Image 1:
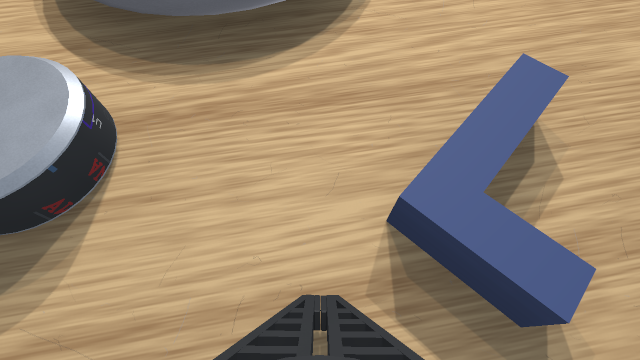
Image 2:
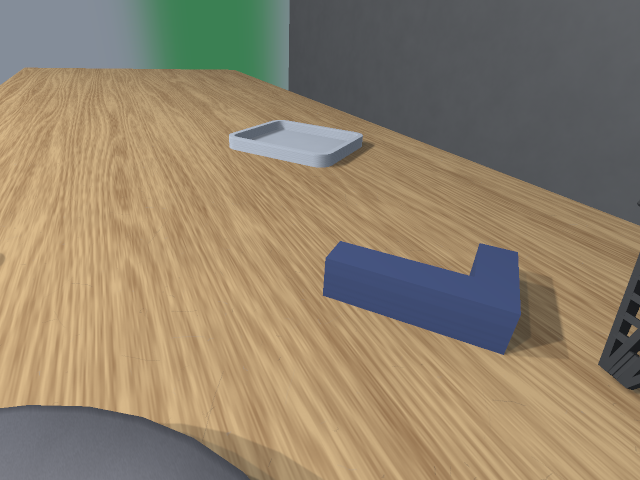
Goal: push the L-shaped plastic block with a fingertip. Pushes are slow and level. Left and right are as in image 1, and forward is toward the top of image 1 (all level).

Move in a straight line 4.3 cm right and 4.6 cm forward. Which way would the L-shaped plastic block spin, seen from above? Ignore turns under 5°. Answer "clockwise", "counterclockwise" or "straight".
clockwise

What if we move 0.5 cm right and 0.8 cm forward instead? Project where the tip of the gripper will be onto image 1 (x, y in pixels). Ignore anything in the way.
[333, 284]
